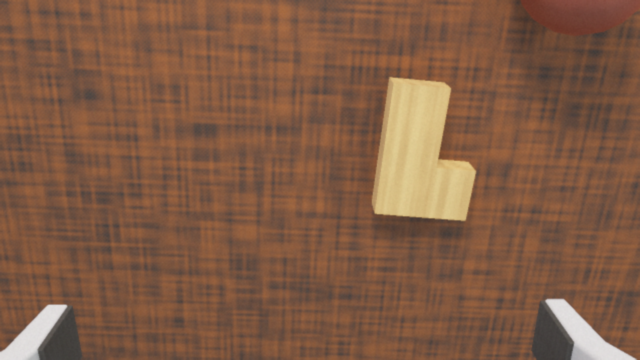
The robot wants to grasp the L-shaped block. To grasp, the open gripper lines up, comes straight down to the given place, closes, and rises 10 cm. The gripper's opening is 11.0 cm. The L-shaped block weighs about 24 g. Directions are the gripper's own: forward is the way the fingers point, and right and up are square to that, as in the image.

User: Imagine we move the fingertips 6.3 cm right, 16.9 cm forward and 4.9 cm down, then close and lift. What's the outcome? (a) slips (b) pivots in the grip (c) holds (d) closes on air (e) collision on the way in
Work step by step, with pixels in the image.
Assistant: Open fingertips: (322, 215) and (517, 214)
Their height above the table: 0.9 cm
Way in: clear.
The fingers overlap it by 0.6 cm from their tips.
Width at the pads: 5.0 cm
Once gripped, the pads press on it head-on.
Weight: about 24 g
Center of mass: (417, 158), 3.0 cm horizontally from the middle of where it's gripped
The pads can hold that.
Answer: c

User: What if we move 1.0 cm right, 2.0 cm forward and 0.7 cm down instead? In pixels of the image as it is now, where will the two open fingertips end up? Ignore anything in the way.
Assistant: (147, 307) and (538, 302)

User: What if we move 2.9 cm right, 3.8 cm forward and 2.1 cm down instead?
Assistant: (225, 309) and (568, 305)

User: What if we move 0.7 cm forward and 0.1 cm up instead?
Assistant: (88, 311) and (524, 306)
